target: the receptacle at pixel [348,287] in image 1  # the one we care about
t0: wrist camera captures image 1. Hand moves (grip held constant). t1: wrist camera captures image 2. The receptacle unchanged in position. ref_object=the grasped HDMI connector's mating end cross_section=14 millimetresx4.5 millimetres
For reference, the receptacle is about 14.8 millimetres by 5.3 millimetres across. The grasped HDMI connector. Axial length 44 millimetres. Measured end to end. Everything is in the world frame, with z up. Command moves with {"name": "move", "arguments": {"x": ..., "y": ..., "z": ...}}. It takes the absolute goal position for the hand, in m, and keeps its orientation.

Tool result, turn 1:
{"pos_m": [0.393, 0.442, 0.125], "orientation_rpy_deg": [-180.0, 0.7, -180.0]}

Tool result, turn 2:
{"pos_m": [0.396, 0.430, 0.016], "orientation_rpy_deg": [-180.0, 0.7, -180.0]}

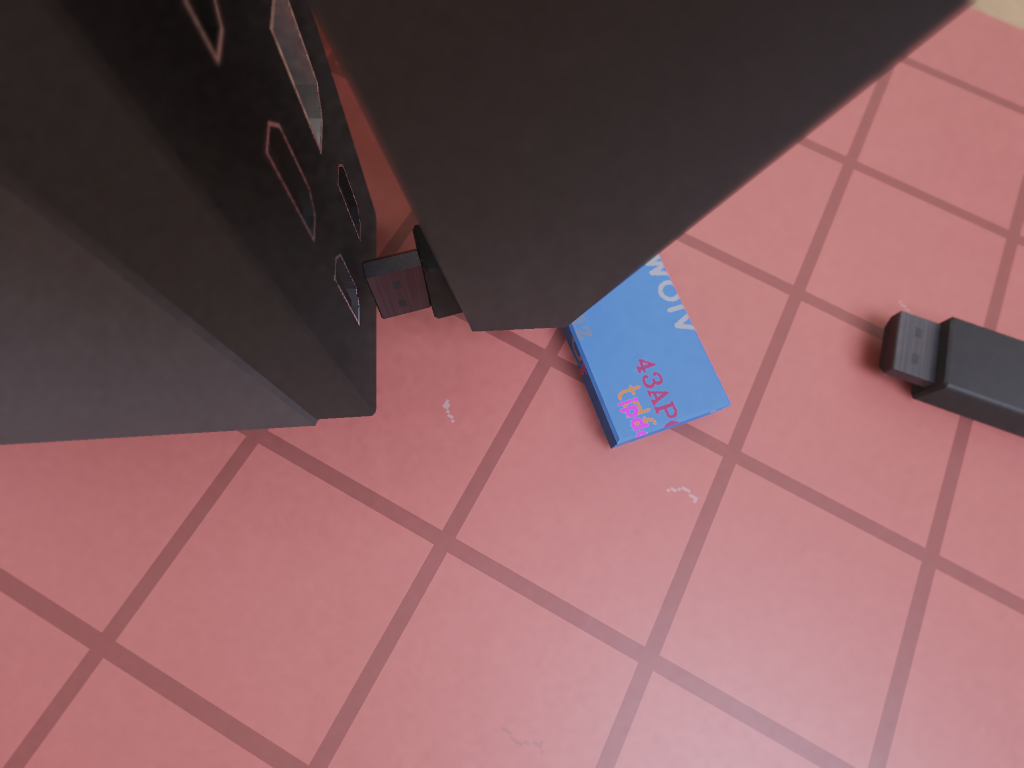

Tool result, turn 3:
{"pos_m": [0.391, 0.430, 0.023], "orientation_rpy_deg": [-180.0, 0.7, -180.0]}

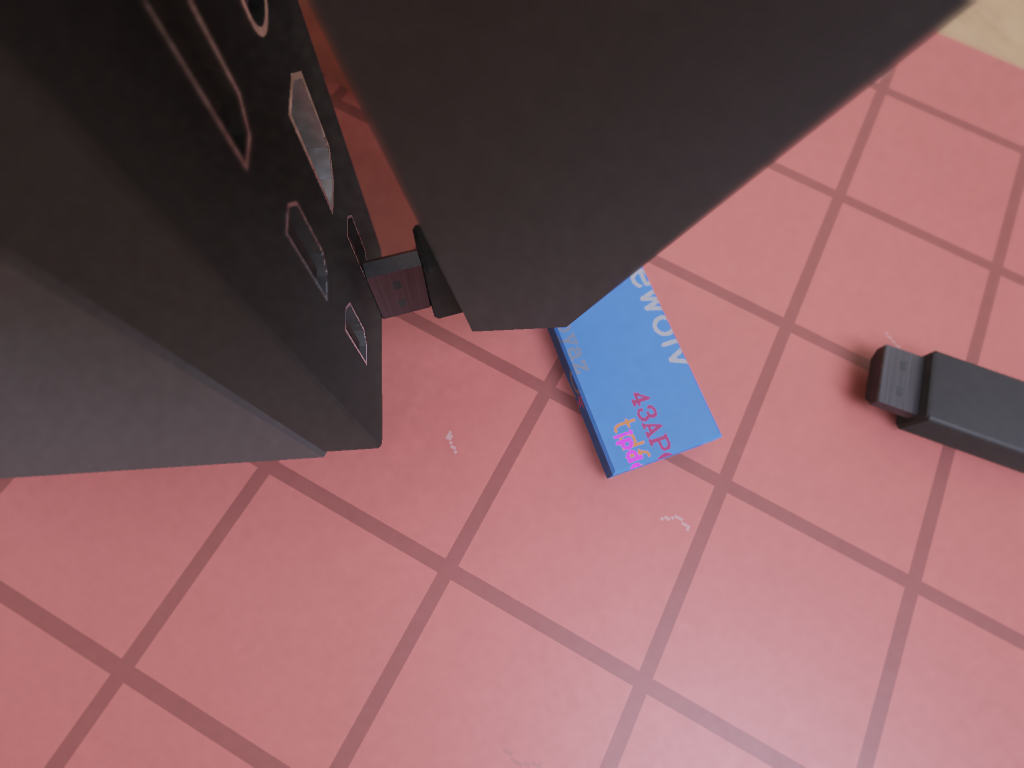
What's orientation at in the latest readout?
[-180.0, 0.7, -180.0]
